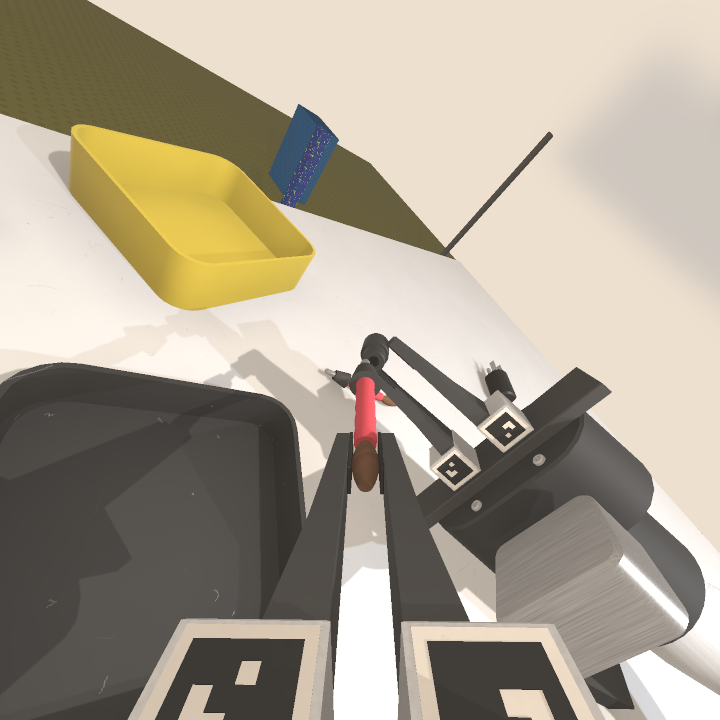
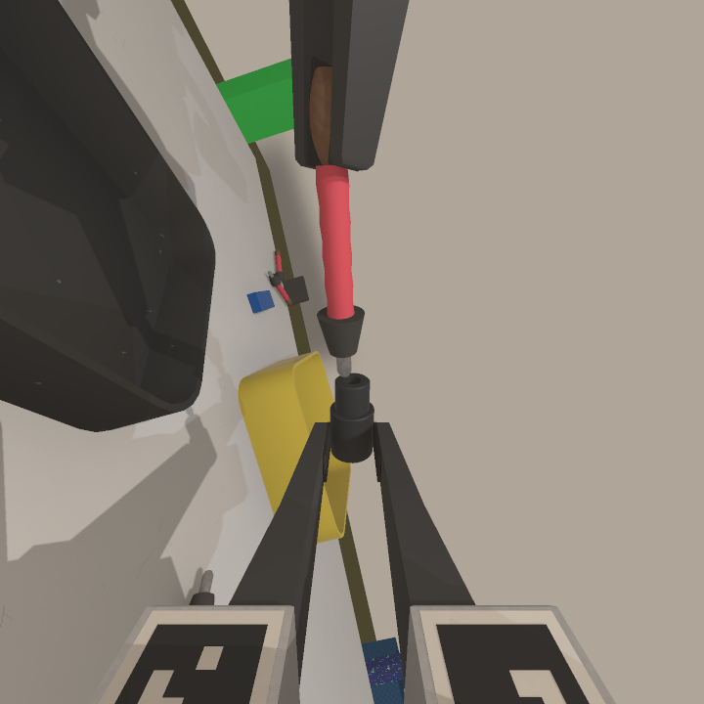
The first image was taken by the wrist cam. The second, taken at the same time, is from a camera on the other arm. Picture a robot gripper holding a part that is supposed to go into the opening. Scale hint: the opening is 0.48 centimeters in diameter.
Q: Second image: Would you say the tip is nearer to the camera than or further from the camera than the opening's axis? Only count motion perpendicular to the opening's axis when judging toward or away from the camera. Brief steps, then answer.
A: The second image: tip at x=344, y=374, opening at x=352, y=380
The first image: tip at x=365, y=361, opening at x=373, y=361
Let g be the gap along the axis, d the offset away from the second image's camera, and s the offset to the right in the second image
s ≈ -2.2 mm
In the second image it looks 1.5 mm out along the axis: 0.89 g + 0.46 d + 0.01 s = 1.5
In the first image it looks -3.4 mm across the axis (right is positive): -0.85 d + 0.52 s = -3.4
Solving: g = 0.3 mm, d = 2.7 mm
=> Further

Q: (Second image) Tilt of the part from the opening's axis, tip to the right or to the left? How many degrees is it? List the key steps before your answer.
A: Tip at x=344, y=374
50 mm back along its center line: x=332, y=174
If it were straight, that would be at x=344, y=176
The difference has a component of 11.5 px to the left
At about 4.62 px/mm, that's 11.5 / 4.62 = 2.5 mm
Its rear end leans asin(2.5 / 50) = 3° that way, so its tip points to the right
=> Right, 3°

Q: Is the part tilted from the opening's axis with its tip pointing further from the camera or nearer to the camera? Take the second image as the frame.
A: Further
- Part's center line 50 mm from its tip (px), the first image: x=365, y=441
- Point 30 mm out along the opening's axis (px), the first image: x=368, y=391
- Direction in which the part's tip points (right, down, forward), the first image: [0.01, -0.46, 0.89]
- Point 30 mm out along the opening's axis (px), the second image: x=353, y=270
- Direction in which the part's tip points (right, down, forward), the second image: [0.04, 0.86, 0.51]
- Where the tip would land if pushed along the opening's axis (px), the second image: x=344, y=375
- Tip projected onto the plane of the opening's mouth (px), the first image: x=365, y=361
